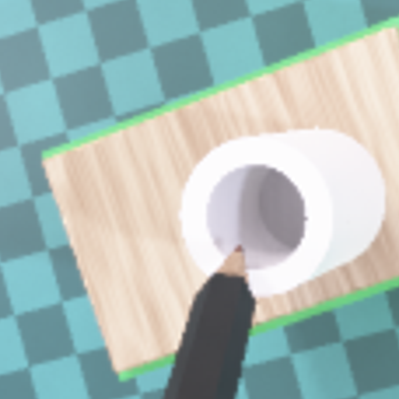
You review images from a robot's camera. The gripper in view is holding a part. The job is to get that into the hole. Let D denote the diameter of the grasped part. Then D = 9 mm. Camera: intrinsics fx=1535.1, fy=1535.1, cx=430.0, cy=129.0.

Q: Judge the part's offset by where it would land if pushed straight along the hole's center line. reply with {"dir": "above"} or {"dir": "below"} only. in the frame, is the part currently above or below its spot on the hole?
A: {"dir": "below"}
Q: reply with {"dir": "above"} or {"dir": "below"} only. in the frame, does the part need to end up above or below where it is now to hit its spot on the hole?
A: {"dir": "above"}
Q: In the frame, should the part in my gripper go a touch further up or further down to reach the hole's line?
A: up
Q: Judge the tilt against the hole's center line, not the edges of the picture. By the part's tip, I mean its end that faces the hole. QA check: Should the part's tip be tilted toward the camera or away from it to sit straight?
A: The tip should be tilted 8° toward the camera.
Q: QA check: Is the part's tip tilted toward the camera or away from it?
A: The tip is tilted 8° away from the camera.
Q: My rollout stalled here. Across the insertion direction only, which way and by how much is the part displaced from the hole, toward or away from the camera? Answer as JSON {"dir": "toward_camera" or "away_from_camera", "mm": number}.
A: {"dir": "away_from_camera", "mm": 4.1}
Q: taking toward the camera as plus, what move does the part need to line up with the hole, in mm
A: +4.1 mm
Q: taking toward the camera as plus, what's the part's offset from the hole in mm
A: -4.1 mm
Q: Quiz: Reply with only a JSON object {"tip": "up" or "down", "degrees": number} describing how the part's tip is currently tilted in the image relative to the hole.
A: {"tip": "up", "degrees": 19}
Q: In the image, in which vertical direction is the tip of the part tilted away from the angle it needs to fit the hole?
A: Up
